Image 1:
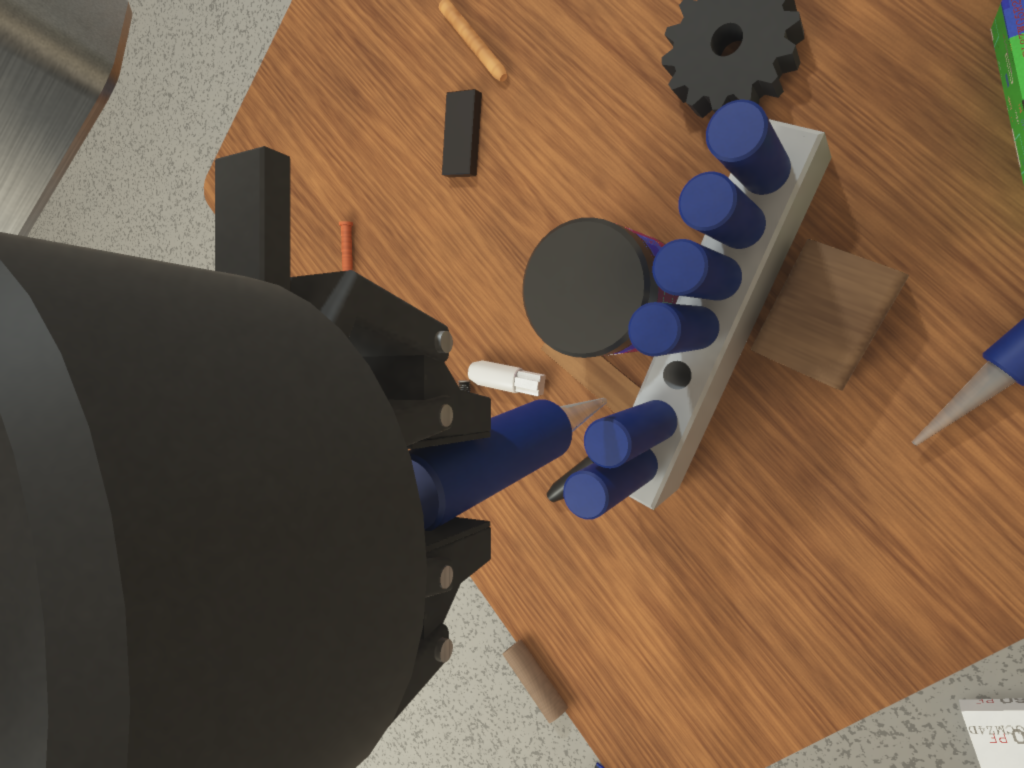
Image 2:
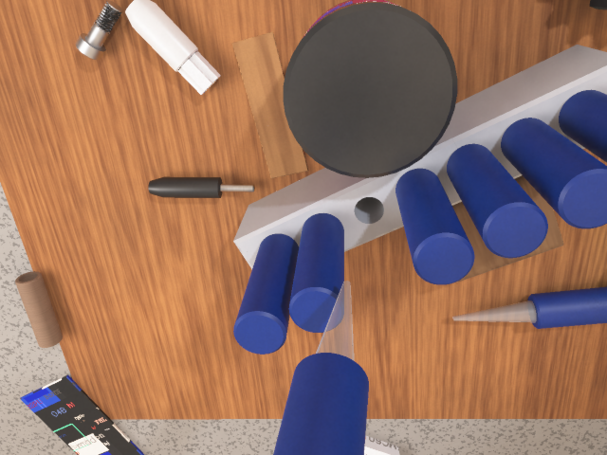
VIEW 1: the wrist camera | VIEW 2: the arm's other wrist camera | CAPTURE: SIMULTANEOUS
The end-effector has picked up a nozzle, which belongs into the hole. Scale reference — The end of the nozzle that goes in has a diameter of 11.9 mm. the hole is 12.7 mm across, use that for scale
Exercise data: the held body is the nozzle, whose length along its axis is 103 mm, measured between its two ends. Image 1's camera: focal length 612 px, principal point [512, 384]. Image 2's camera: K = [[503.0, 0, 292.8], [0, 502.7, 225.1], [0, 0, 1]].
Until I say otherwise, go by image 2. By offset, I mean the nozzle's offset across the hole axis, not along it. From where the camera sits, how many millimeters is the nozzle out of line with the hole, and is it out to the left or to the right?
9.8 mm, to the left
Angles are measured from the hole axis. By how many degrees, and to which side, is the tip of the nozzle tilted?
6° to the right
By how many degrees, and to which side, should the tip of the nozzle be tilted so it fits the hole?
6° to the left
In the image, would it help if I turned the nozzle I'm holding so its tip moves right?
No
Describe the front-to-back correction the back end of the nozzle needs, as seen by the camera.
Leaning toward the camera
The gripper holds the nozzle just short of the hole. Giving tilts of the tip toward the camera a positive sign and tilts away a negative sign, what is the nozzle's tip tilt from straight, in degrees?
+2°
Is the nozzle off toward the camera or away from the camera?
toward the camera
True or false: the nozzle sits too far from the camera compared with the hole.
False
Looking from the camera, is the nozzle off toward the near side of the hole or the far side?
Near side
